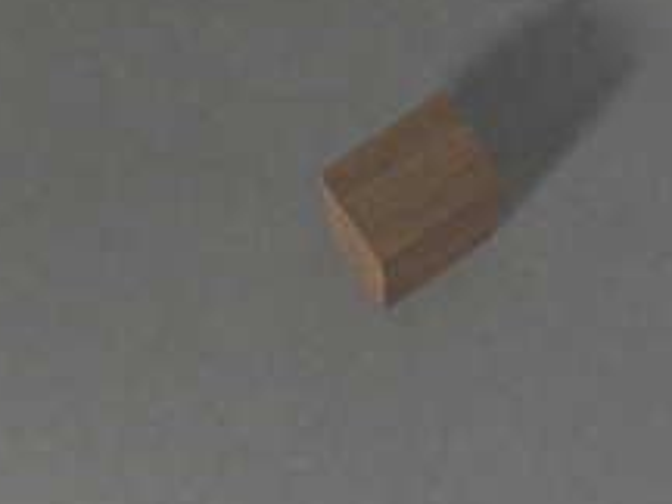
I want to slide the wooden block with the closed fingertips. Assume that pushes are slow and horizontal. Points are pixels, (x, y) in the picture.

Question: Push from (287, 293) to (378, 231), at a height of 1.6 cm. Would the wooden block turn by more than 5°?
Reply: No.
